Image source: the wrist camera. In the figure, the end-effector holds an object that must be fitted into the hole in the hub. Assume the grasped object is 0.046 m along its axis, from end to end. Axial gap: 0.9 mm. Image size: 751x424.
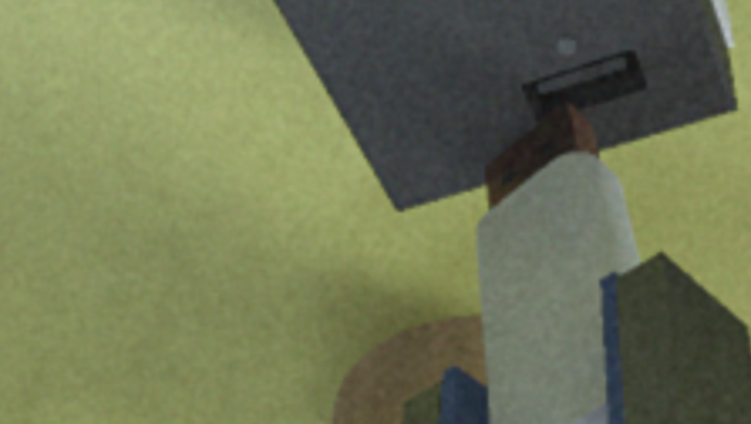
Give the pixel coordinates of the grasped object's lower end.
[537, 146]
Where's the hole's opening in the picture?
[584, 86]
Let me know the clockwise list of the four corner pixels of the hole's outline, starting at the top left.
[519, 84], [633, 48], [649, 88], [537, 123]
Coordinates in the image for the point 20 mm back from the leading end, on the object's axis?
[555, 257]
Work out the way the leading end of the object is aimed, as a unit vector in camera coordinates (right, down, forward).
[-0.10, -0.62, 0.78]
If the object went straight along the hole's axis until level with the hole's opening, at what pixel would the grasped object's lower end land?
[538, 141]
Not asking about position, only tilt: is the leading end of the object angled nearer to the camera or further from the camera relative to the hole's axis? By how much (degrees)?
3° further
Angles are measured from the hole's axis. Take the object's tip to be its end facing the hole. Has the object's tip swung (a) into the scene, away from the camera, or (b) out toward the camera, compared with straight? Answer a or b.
a
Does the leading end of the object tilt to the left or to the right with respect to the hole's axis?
left
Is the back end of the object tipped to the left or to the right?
right
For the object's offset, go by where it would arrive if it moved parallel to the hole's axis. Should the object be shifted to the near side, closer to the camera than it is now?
Yes
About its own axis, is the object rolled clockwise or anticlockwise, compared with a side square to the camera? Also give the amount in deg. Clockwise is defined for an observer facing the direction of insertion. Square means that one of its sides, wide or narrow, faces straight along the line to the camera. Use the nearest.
34° anticlockwise
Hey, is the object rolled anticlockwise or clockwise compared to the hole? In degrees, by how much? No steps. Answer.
20° anticlockwise
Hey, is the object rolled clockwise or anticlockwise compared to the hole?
anticlockwise
